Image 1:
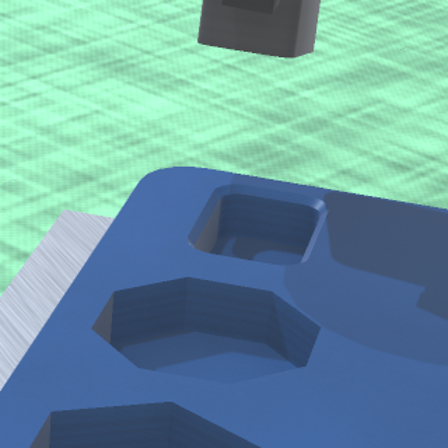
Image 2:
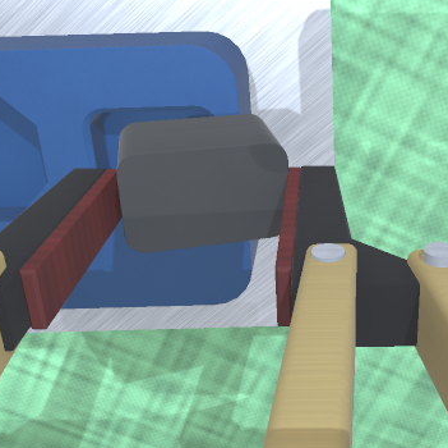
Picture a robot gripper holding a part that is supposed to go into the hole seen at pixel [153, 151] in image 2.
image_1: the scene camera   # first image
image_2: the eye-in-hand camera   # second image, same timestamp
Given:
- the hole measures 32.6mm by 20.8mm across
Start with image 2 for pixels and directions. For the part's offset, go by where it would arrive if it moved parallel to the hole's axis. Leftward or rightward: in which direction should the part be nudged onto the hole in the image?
Leftward
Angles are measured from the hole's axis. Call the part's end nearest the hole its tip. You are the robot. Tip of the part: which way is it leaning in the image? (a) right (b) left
b
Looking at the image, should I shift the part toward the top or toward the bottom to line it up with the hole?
Shift it toward the bottom of the image.
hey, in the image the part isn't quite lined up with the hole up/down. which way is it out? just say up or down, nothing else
up
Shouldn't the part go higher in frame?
No
